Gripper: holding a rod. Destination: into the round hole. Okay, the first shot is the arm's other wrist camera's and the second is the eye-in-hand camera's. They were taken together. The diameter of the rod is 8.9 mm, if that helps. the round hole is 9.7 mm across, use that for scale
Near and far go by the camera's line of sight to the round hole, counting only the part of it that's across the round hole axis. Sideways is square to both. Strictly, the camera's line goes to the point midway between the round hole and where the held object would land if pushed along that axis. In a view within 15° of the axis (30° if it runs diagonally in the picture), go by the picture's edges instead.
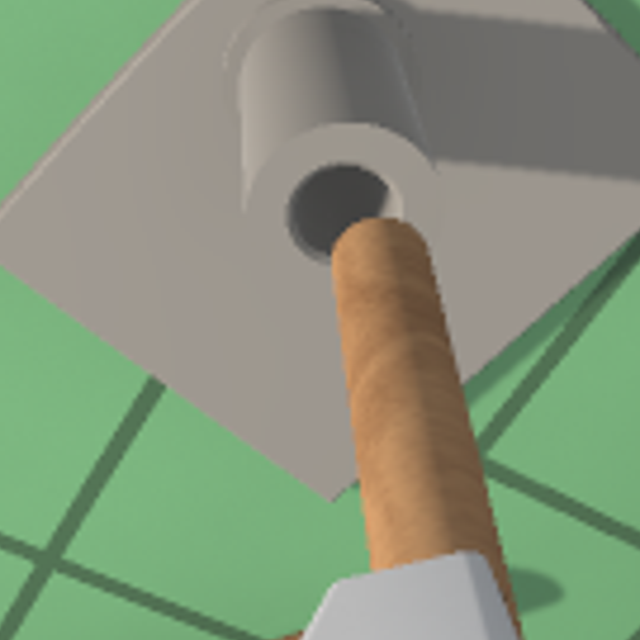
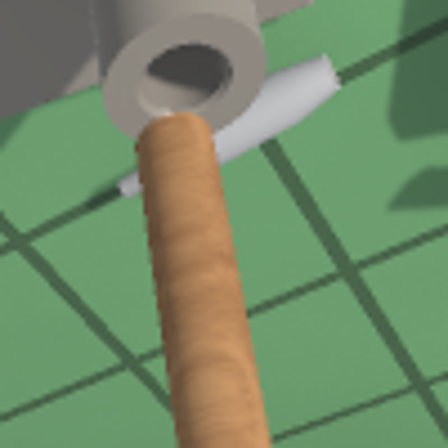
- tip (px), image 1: (380, 260)
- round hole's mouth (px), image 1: (345, 215)
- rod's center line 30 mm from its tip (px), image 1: (417, 459)
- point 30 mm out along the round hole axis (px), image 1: (377, 385)
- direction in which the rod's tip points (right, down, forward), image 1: [-0.14, -0.61, 0.78]
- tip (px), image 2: (173, 142)
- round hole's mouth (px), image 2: (183, 82)
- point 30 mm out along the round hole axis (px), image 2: (220, 275)
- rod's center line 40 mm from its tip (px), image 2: (219, 417)
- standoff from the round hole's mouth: 7.7 mm
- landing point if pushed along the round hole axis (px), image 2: (165, 97)
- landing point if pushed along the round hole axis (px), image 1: (372, 222)

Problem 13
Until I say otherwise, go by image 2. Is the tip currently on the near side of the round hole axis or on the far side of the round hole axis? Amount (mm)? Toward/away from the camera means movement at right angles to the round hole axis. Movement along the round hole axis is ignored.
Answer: far side, 1.3 mm

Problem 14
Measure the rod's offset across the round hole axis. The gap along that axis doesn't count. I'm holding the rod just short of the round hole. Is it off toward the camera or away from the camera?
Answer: It's off away from the camera.

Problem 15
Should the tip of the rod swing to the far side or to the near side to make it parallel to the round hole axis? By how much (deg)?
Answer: near side, 1°
